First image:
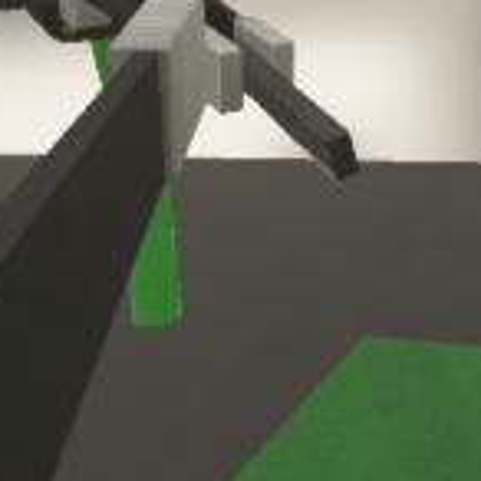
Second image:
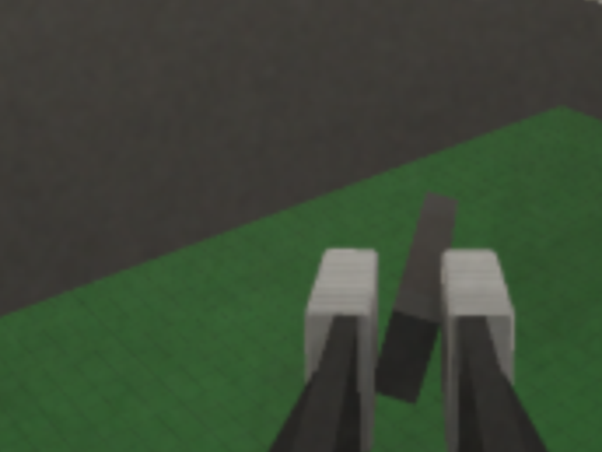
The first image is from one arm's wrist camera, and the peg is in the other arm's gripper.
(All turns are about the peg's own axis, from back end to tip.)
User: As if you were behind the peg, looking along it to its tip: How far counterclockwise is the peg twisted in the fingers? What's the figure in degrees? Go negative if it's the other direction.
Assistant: -15.2
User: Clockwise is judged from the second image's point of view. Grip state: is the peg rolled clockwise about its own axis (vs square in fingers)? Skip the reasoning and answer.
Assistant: yes
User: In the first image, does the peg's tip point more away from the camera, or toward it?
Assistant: toward
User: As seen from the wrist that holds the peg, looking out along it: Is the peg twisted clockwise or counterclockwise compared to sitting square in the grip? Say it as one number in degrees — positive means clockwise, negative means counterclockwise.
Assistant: 15.2
